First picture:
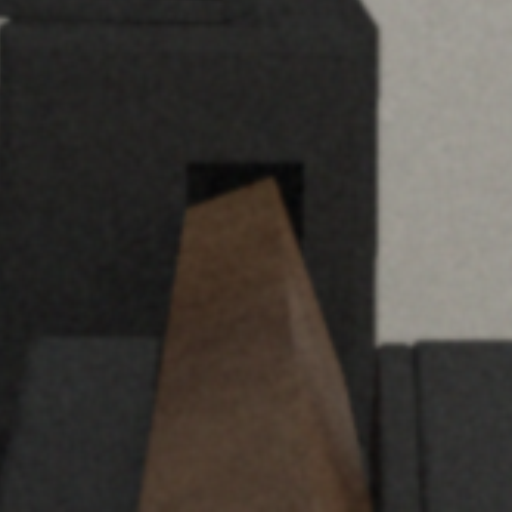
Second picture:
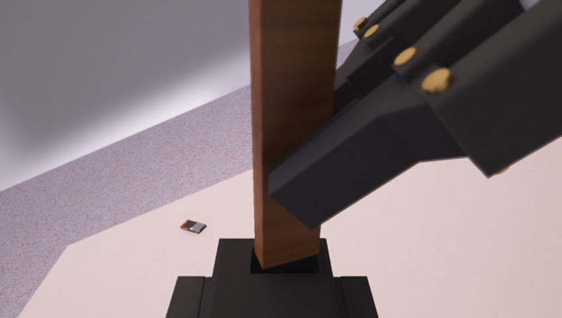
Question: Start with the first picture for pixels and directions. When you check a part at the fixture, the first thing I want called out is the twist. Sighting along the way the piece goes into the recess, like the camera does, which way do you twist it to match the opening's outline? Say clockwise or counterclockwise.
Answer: clockwise

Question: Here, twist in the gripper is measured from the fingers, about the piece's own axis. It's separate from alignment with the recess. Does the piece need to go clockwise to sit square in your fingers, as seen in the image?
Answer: Yes

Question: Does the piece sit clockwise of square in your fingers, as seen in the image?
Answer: No

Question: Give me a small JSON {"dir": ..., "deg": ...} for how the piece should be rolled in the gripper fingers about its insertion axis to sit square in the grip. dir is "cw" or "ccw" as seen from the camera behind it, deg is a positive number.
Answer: {"dir": "cw", "deg": 20}

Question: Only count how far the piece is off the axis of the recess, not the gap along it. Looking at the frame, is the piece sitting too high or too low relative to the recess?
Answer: Too low

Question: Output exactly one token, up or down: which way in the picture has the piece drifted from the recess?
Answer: down

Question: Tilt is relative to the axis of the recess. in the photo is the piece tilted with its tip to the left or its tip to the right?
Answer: left

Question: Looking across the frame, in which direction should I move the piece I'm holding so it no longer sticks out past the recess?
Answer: To the left.

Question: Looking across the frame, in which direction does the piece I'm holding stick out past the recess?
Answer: To the right.
